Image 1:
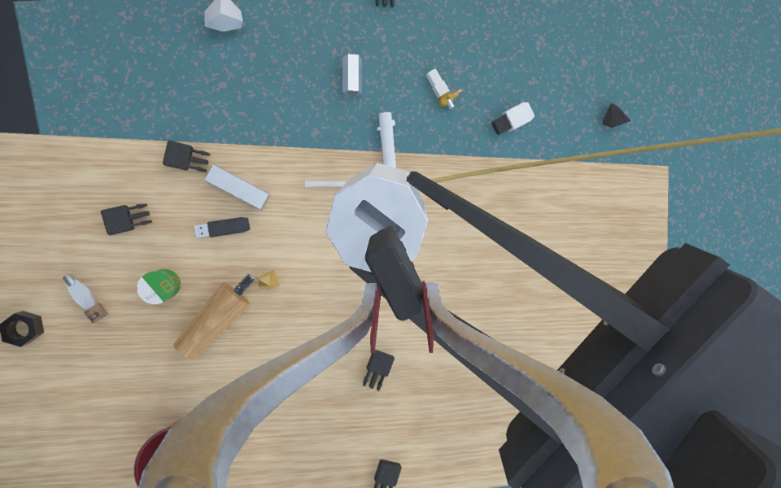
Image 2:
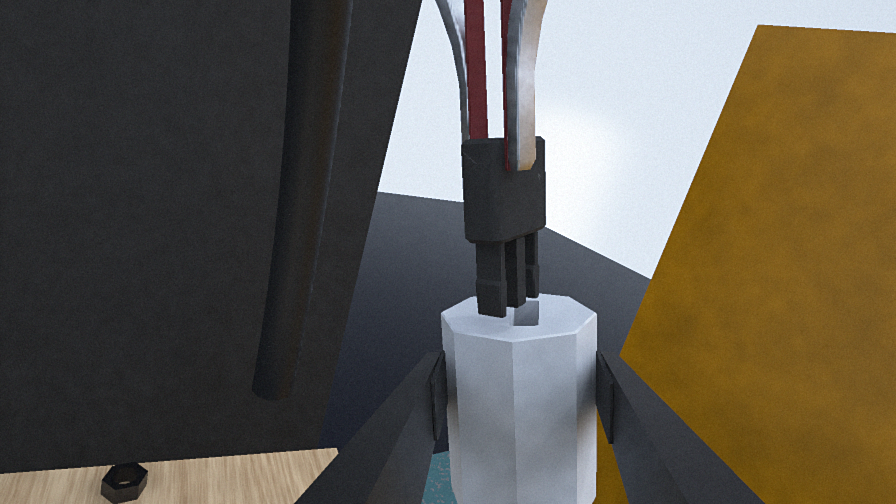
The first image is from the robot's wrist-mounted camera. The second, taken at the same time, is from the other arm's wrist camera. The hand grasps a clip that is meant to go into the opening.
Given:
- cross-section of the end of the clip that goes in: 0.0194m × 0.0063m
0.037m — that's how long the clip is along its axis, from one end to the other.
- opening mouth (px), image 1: (379, 222)
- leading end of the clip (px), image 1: (396, 248)
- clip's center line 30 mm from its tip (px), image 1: (395, 275)
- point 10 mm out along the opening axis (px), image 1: (378, 228)
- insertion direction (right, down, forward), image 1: [0.03, -0.25, 0.97]
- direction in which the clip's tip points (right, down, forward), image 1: [0.02, -0.25, 0.97]
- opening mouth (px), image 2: (524, 312)
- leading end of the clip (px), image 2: (509, 304)
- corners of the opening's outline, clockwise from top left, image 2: (513, 300), (539, 300), (538, 325), (508, 325)
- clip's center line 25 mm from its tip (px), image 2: (506, 195)
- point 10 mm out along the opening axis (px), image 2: (523, 272)
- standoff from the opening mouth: 5.0 mm
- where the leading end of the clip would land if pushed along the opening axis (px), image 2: (510, 325)
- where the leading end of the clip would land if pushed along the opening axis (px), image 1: (396, 244)
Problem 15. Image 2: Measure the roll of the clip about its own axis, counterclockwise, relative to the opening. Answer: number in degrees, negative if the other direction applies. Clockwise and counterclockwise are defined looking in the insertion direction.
-25.3
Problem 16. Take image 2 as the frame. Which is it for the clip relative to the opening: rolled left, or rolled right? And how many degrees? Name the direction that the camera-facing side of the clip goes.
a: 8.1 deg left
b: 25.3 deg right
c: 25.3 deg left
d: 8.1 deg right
c
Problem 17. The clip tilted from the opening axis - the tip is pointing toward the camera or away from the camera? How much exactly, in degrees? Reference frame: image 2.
away, 0.3 deg
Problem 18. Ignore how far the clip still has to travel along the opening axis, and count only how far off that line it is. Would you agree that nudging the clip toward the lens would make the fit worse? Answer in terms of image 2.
Yes
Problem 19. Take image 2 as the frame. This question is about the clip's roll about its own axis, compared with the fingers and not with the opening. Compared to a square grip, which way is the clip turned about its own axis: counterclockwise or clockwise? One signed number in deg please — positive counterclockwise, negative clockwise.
25.9
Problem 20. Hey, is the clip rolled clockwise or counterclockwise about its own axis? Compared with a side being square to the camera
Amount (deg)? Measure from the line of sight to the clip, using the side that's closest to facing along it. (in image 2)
clockwise, 29.3 deg
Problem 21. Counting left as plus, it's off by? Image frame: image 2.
3.5 mm
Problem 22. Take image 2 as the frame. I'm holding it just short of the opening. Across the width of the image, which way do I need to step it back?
To the right.
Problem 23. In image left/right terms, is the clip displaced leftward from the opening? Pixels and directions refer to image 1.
No
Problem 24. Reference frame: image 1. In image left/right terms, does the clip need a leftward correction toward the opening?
Yes
